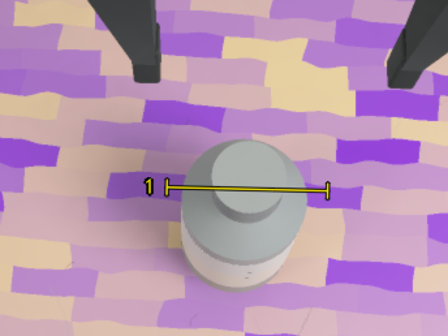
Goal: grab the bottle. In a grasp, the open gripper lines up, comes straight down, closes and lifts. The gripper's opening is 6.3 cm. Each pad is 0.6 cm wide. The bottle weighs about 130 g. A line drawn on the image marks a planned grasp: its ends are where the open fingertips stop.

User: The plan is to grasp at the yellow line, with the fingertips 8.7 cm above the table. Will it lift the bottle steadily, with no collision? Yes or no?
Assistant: Yes
